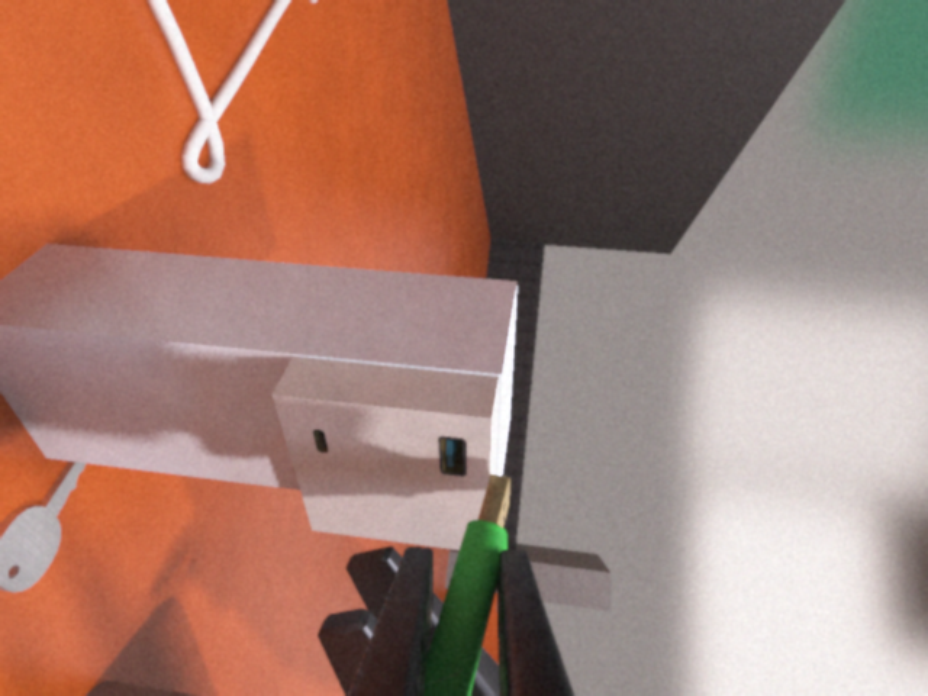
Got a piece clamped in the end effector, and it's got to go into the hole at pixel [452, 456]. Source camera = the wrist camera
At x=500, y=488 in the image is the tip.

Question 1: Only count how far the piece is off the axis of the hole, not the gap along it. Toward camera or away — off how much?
3 mm away from the camera.

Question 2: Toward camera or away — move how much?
3 mm toward the camera.

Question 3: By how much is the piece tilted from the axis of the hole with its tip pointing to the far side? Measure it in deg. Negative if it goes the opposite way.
-7

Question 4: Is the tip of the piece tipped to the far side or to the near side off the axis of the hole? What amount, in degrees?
Near side, 7 degrees
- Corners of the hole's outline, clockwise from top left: x=441, y=437, x=463, y=440, x=463, y=474, x=442, y=472
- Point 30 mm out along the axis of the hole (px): x=427, y=573

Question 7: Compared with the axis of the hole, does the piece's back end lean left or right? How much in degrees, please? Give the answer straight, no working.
Left, 6 degrees

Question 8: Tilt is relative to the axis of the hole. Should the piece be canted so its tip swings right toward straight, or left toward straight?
Left
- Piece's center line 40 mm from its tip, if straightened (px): x=476, y=665
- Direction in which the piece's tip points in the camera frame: [0.27, -0.71, 0.65]
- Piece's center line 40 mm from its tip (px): x=450, y=668
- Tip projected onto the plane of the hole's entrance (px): x=502, y=473
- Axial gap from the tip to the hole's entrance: 4 mm
